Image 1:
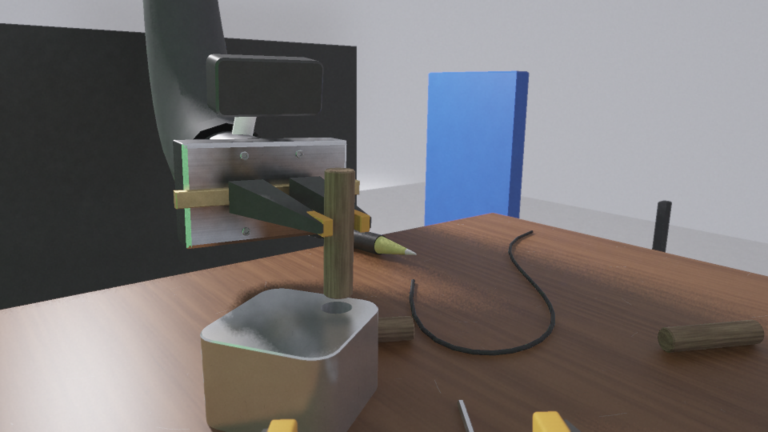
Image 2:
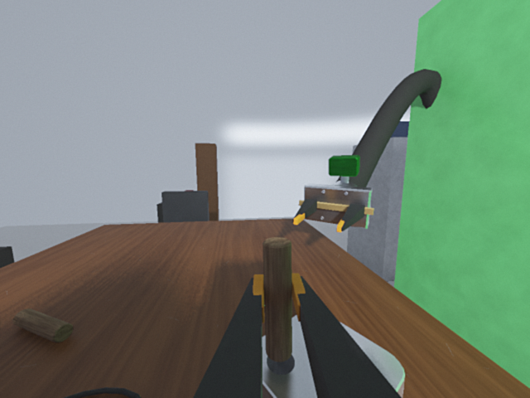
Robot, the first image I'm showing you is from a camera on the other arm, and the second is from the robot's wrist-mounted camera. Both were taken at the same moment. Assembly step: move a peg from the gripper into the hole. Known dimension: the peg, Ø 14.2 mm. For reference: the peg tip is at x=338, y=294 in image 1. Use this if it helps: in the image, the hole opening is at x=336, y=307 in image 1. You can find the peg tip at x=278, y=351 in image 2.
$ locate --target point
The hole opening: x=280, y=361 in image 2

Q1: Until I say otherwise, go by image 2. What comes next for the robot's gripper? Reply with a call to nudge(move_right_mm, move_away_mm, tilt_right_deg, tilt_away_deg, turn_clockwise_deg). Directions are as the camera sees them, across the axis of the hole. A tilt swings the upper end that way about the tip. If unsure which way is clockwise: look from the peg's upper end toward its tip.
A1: nudge(1.0, 0.4, 1, 0, 0)
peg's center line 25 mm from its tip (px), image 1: x=338, y=244
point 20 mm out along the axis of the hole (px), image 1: x=336, y=268
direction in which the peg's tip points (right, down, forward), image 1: [-0.03, 0.98, 0.22]
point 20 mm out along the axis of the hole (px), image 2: x=281, y=327
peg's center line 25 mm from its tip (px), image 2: x=278, y=308
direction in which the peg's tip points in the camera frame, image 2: [0.02, 0.99, 0.14]
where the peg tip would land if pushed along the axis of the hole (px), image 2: x=278, y=361
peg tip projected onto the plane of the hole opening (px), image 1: x=338, y=306
